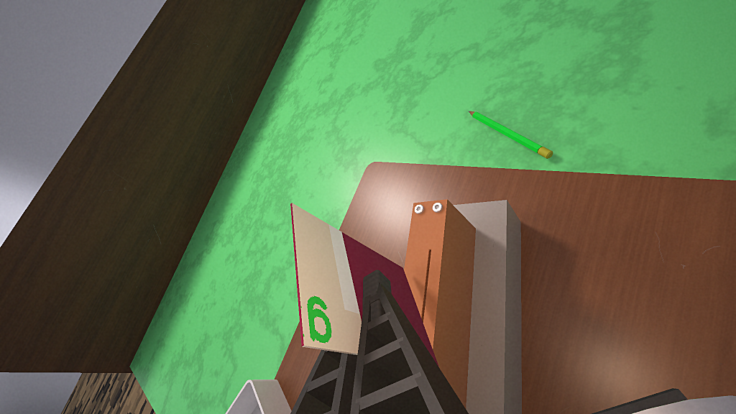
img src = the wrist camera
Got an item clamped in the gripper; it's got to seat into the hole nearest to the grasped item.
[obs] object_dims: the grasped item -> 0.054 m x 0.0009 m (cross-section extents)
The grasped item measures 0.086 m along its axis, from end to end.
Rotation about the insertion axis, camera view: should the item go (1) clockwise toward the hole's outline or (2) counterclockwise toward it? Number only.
1

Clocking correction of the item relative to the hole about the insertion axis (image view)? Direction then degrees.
CW 32 deg

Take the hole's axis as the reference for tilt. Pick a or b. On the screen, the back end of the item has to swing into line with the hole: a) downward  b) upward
a

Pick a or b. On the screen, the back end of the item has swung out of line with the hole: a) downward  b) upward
b

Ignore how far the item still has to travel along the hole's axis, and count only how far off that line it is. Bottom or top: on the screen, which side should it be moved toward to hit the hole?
top

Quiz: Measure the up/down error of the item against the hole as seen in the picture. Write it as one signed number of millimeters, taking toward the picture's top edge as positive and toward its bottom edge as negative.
-8.7 mm

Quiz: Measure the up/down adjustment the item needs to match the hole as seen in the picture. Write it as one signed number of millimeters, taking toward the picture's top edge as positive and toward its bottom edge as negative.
+8.7 mm

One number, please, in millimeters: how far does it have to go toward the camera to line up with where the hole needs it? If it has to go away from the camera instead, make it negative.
-2.3 mm

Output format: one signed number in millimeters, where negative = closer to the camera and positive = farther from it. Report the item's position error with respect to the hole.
-2.3

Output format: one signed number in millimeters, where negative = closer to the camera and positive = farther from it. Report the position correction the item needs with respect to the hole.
2.3
